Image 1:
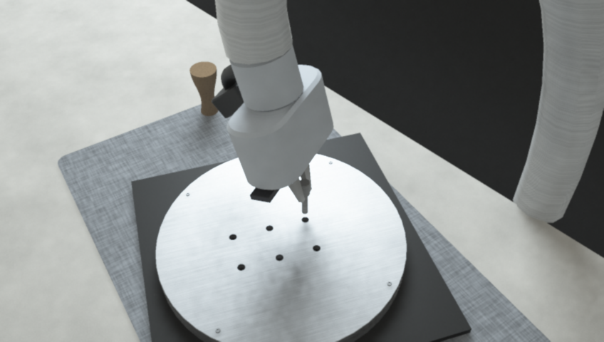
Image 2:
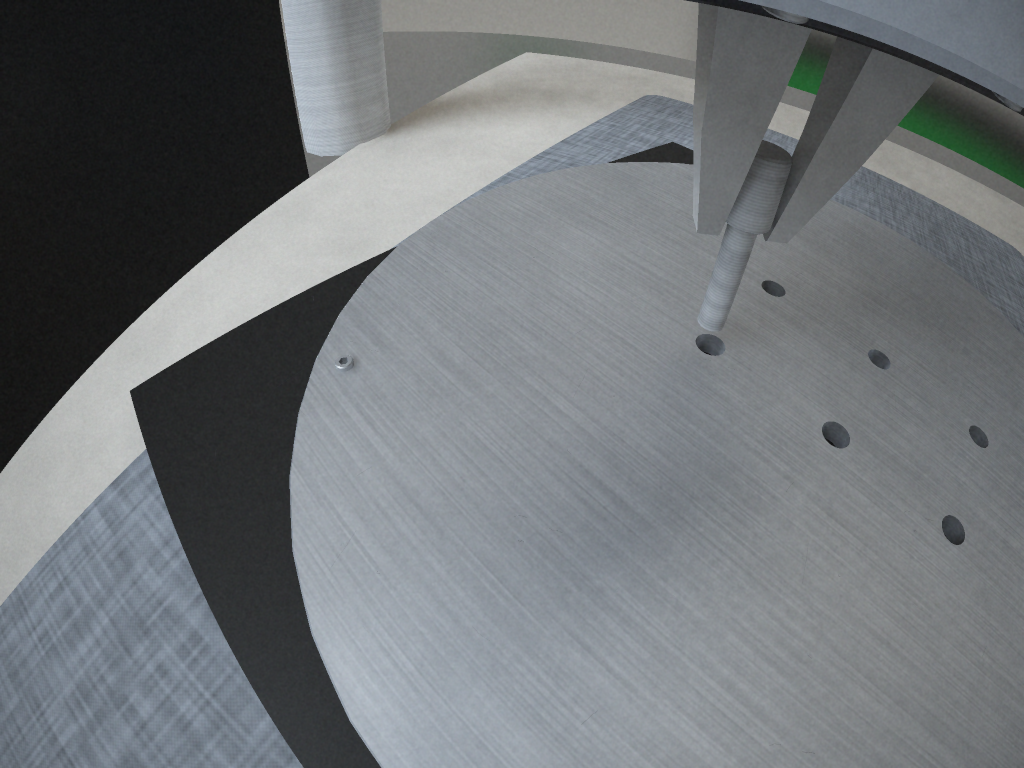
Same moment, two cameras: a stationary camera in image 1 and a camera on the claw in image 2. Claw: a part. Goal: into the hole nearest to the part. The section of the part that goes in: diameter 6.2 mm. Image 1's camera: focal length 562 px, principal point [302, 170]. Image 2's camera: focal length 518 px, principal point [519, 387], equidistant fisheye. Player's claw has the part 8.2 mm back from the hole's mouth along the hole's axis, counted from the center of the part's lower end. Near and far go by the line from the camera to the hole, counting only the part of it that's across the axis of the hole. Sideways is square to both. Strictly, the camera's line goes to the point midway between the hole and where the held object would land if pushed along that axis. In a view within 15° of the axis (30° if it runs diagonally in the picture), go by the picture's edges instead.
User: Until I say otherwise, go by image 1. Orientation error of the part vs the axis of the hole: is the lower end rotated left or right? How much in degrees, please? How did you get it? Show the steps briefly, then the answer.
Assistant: Lower end at [304, 211]
30 mm back along its center line: [304, 190]
If it were straight, that would be at [304, 191]
The difference has a component of 0.4 px left
At about 1.07 px/mm, that's 0.4 / 1.07 = 0.4 mm
Its top leans asin(0.4 / 30) = 1° that way, so its lower end points right
Answer: Right, 1 degree
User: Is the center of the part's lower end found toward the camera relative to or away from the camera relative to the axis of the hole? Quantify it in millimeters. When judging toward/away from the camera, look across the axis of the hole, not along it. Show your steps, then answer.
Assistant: Image 1: lower end at [304, 211], hole at [305, 219]
Image 2: lower end at [710, 322], hole at [710, 344]
Let g be the gap along the axis, d the offset away from image 1's camera, and s the offset to the right in image 1
s ≈ -0.2 mm
In image 1 it looks 7.7 mm out along the axis: 0.63 g + 0.77 d = 7.7
In image 2 it looks 4.6 mm out along the axis: 0.77 g - 0.51 d + 0.37 s = 4.6
Solving: g = 8.2 mm, d = 3.3 mm
Answer: Away, 3.3 mm
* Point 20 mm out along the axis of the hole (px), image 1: [305, 206]
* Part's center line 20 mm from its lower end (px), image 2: [736, 247]
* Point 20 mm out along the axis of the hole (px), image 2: [735, 276]
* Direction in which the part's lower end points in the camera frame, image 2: [-0.02, 0.65, 0.76]
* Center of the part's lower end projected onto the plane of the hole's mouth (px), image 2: [701, 348]
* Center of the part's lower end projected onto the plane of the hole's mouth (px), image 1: [305, 217]
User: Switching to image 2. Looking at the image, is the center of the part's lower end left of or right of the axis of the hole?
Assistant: Left
